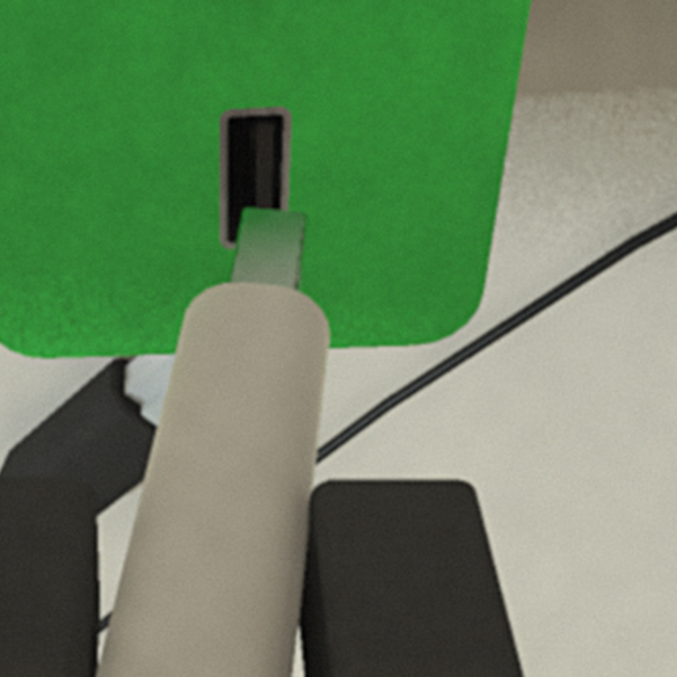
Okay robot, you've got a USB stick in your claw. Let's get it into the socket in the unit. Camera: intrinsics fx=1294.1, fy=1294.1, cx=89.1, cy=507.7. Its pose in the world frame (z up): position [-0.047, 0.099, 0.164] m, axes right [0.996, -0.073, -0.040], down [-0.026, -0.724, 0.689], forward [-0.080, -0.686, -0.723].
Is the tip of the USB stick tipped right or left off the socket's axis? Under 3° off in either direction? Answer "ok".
right

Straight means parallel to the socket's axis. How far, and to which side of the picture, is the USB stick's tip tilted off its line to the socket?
9° to the right

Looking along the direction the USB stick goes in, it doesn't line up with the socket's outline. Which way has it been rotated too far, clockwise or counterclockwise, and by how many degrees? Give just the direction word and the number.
clockwise 2

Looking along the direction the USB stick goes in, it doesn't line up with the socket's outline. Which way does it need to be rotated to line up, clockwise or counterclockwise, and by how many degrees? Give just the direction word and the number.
counterclockwise 2
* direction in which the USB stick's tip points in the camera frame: [0.20, -0.69, 0.70]

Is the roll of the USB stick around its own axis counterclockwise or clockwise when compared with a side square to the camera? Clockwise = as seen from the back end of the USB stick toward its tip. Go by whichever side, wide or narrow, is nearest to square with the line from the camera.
counterclockwise

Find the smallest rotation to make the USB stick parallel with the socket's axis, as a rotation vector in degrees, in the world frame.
[0, 9, 0]

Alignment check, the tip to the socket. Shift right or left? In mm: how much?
left, 0.4 mm
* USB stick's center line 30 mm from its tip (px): [218, 576]

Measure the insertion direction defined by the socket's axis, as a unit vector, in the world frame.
[0.00, 0.00, -1.00]
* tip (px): [270, 280]
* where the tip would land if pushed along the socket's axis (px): [255, 145]
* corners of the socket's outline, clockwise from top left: [226, 116], [284, 113], [280, 241], [226, 243]
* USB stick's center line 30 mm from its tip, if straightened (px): [302, 579]
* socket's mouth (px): [254, 180]

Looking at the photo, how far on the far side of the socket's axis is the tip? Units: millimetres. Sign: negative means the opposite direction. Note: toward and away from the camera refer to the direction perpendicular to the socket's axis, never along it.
-3.3

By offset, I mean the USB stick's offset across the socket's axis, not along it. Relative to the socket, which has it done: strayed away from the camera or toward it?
toward
